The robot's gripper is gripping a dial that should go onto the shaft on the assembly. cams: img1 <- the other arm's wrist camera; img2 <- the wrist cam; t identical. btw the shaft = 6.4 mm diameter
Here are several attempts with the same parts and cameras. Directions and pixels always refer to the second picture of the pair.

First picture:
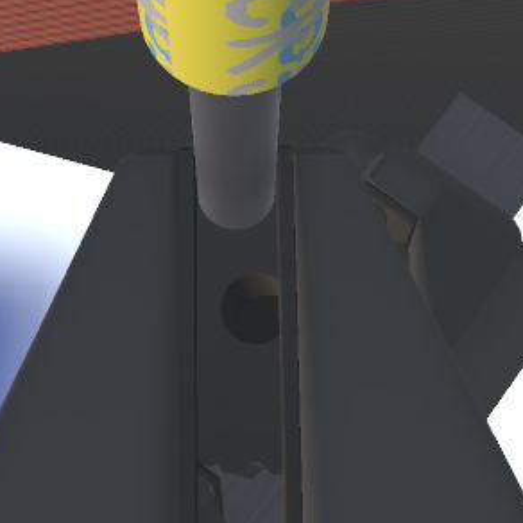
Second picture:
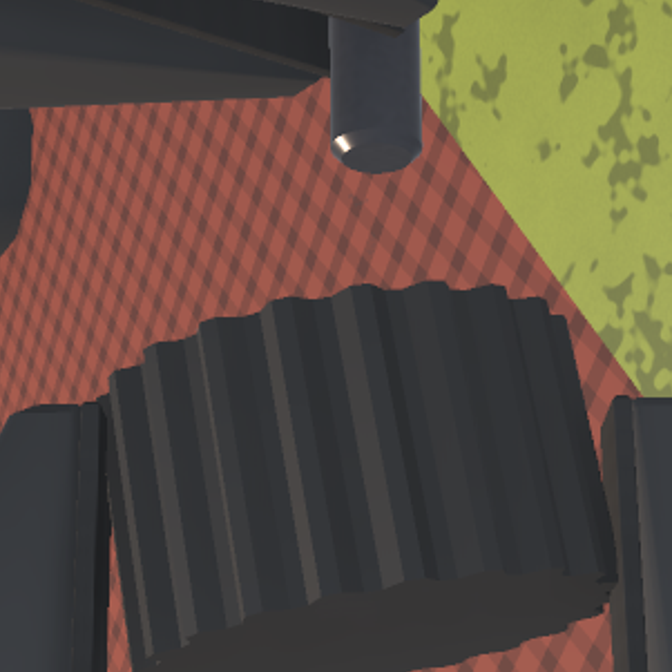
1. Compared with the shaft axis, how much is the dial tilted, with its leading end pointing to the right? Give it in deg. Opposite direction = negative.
-9
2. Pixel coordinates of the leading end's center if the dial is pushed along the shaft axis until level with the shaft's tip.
x=333, y=129

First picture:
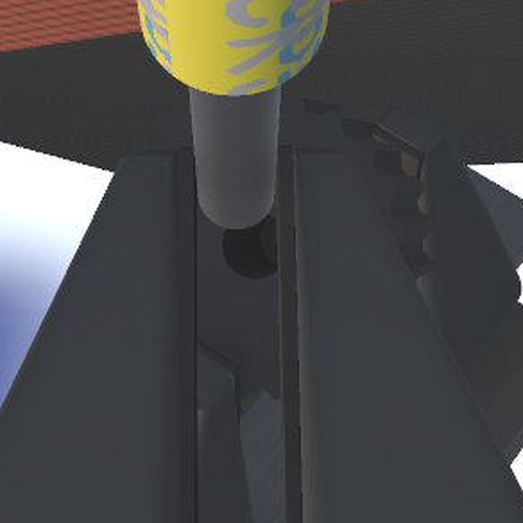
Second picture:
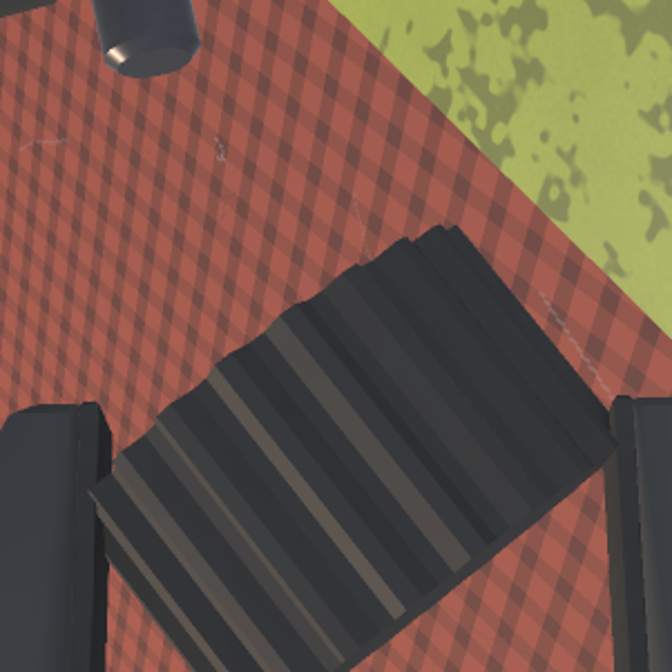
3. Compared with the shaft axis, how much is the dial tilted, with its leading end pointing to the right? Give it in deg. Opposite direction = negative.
-25
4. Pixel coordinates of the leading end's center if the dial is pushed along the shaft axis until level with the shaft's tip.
x=201, y=55

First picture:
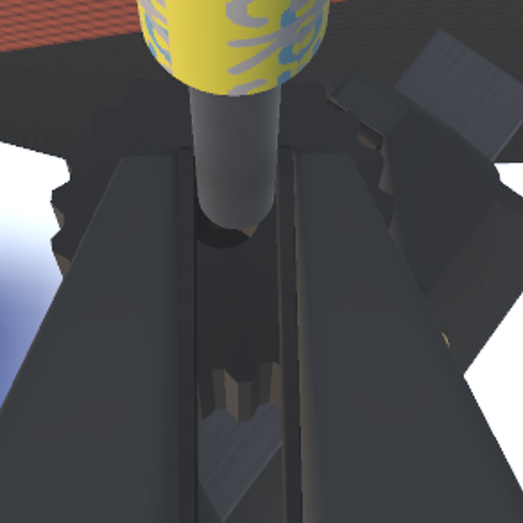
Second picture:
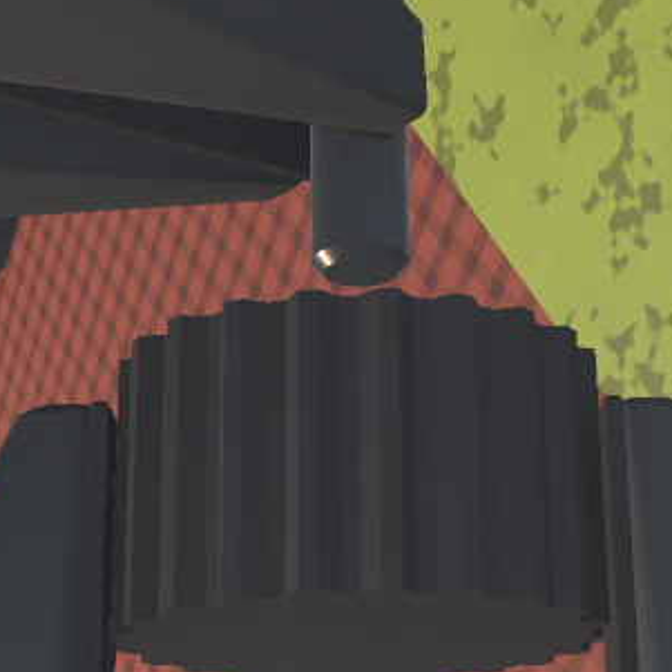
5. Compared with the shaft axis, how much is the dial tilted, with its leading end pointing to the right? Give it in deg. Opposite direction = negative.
0
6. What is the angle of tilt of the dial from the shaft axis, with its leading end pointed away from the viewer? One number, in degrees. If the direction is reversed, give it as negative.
0
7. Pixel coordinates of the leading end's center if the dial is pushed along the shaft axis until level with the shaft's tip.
x=358, y=281

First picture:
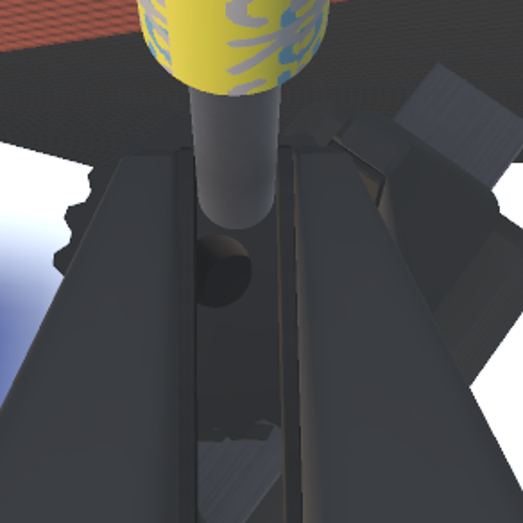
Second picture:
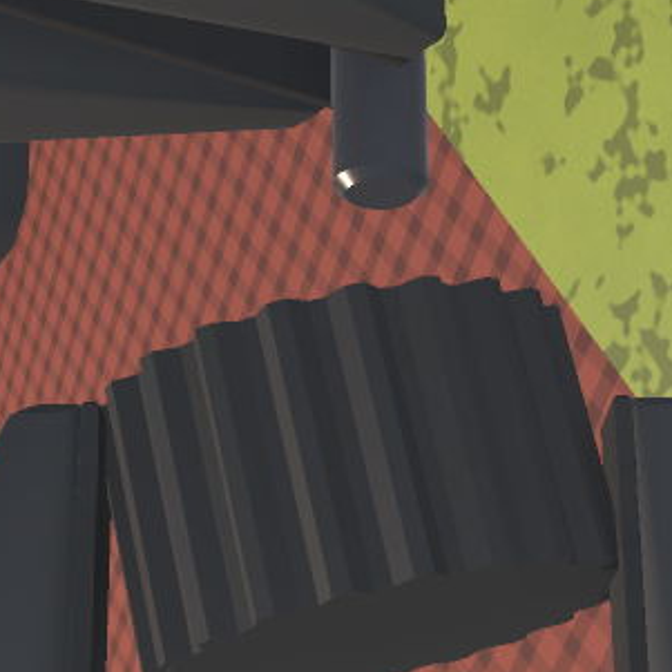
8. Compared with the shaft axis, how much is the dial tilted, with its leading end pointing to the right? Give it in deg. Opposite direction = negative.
-12
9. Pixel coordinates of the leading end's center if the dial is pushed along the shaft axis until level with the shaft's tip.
x=329, y=194

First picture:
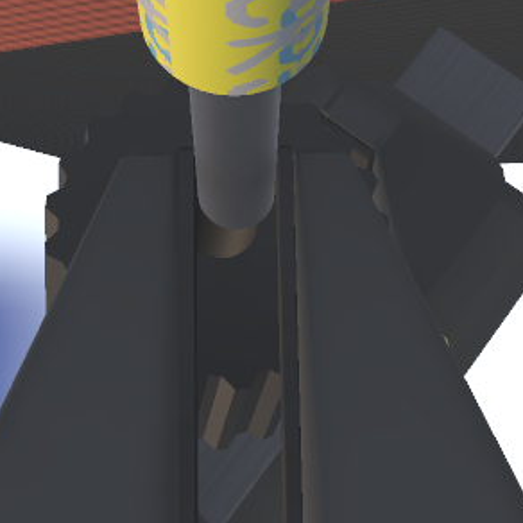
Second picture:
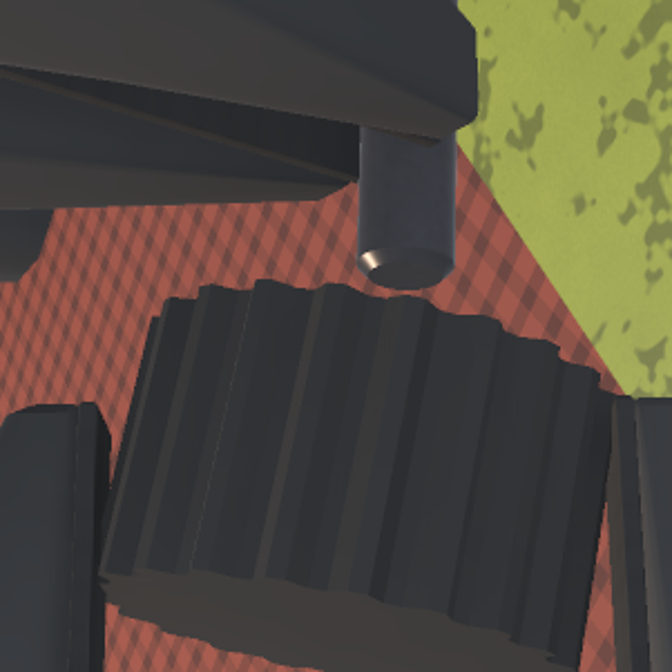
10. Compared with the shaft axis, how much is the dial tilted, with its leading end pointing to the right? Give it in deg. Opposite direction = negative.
9
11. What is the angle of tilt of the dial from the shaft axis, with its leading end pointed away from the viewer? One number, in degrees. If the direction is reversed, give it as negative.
-1
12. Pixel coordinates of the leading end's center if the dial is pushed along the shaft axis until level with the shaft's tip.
x=387, y=282
